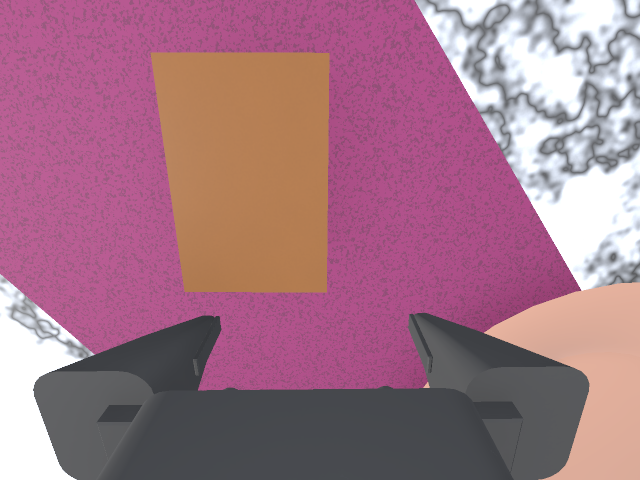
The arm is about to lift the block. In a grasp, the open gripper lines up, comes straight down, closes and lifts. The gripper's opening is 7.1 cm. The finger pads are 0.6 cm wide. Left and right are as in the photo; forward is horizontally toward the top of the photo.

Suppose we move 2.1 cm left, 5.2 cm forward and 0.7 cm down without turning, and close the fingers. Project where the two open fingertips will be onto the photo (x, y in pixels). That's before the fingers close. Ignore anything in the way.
(150, 183) and (354, 180)

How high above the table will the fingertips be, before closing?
3.4 cm

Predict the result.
It's held firmly, and lifts cleanly.

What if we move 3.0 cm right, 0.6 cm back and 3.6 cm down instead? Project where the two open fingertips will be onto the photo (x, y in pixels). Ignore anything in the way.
(303, 292) and (451, 290)
